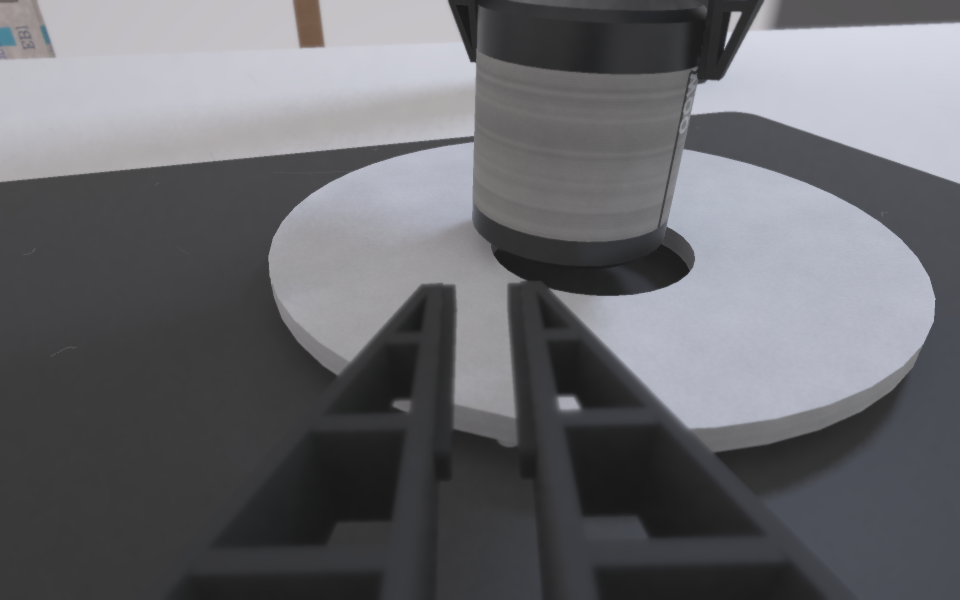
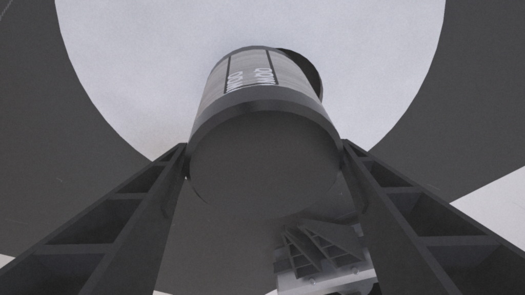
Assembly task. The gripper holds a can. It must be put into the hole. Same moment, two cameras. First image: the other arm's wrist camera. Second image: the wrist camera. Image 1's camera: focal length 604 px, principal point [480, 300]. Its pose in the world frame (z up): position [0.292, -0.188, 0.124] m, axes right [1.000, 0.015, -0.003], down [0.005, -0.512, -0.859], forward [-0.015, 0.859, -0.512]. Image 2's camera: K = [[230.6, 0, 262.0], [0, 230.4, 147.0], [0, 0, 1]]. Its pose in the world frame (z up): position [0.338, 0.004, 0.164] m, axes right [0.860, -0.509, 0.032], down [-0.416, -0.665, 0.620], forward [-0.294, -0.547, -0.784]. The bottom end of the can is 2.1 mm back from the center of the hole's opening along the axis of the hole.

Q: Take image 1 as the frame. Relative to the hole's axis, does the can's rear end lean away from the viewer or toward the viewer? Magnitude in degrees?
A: Toward, 1°
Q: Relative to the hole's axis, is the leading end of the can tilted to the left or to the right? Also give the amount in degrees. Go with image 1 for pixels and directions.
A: Left, 2°
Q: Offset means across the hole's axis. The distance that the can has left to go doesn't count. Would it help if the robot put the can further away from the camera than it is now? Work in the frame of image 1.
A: No
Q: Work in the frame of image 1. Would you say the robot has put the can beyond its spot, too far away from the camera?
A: Yes
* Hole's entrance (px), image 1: [590, 245]
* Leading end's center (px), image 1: [566, 227]
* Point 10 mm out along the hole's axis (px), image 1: [594, 209]
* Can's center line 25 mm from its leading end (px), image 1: [577, 133]
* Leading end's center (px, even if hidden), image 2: [256, 97]
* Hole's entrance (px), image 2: [272, 100]
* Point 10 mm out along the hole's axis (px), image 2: [274, 109]
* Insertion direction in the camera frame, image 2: [-0.03, -0.62, 0.78]
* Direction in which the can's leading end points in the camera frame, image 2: [-0.07, -0.62, 0.79]
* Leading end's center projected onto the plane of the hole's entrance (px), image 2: [256, 95]
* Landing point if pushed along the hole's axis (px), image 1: [565, 234]
